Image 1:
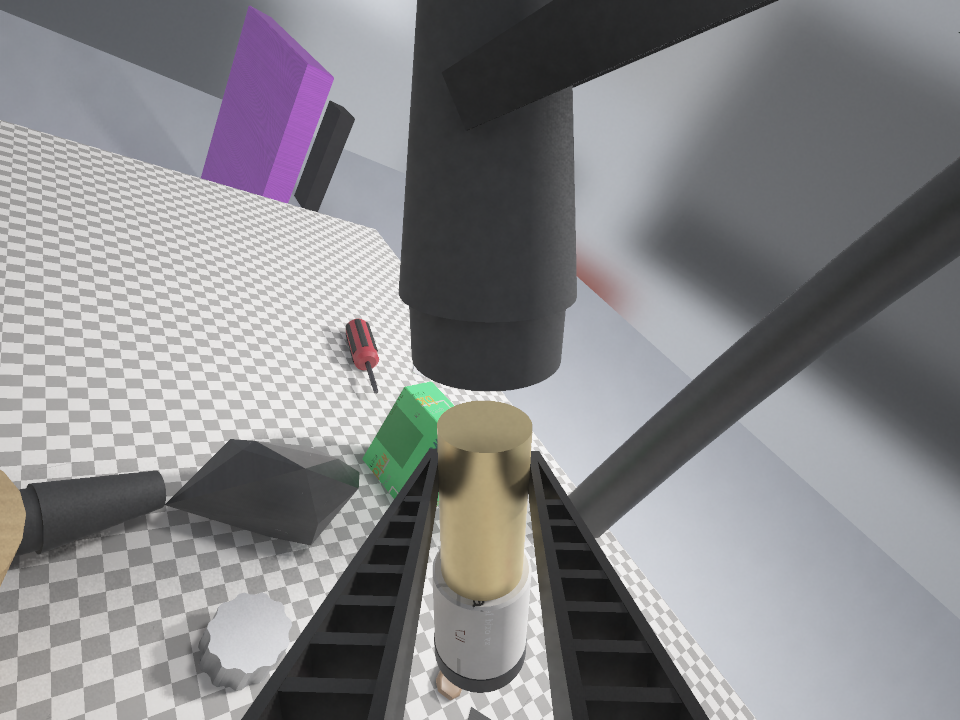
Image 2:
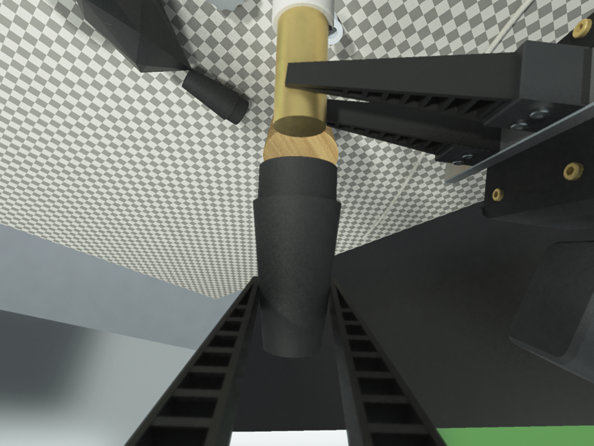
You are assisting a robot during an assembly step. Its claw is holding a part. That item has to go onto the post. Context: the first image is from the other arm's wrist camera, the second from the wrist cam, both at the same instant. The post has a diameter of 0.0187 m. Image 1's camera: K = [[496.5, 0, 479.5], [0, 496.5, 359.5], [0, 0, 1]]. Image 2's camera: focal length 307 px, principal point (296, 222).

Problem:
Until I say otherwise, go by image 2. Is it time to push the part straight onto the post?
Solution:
Yes. It's lined up and straight, so guide it straight on.
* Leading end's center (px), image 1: (486, 356)
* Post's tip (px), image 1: (484, 424)
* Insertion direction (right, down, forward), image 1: [-0.01, 0.90, 0.43]
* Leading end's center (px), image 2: (298, 168)
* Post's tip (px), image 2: (299, 127)
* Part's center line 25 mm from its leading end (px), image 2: (296, 240)
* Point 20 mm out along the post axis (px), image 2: (297, 183)
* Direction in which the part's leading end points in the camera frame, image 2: [0.03, -0.99, 0.10]
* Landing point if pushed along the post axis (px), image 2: (299, 127)
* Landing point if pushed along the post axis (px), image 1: (484, 424)
